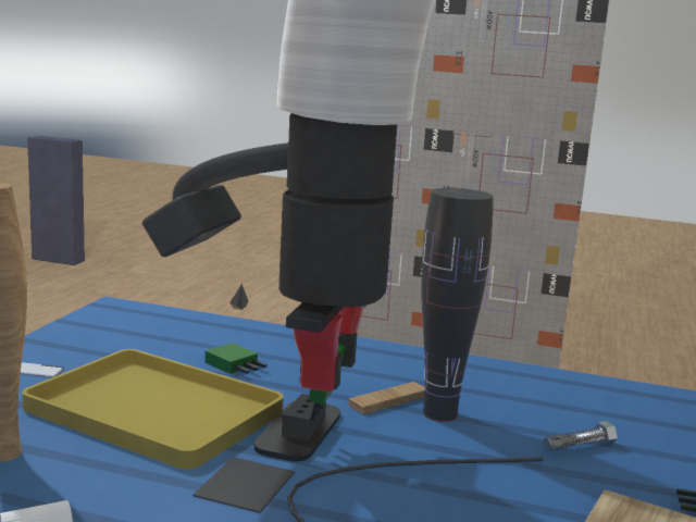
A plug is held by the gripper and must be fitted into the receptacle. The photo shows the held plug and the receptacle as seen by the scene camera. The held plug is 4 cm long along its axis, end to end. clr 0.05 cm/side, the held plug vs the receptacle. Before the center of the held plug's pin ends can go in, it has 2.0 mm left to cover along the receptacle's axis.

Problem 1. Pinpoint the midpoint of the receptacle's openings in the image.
[305, 405]
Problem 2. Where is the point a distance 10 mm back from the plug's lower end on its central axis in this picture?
[320, 397]
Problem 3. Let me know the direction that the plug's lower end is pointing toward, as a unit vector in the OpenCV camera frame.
[-0.23, 0.92, 0.31]
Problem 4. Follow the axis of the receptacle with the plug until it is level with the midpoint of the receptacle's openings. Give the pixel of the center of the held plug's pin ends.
[316, 416]
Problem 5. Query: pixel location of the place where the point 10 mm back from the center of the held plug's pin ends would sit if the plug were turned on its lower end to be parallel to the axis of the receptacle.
[317, 397]
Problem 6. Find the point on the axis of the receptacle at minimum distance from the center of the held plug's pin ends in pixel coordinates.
[305, 402]
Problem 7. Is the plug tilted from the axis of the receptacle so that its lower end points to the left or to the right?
left
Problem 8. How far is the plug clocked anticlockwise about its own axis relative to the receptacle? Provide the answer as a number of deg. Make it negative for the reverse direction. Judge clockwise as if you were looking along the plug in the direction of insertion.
2.2
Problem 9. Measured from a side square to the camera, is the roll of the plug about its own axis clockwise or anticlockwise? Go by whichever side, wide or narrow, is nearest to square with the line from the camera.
clockwise
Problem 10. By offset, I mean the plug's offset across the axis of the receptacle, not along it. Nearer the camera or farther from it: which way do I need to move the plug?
Farther from it.
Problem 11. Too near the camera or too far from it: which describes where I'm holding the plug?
Too near the camera.
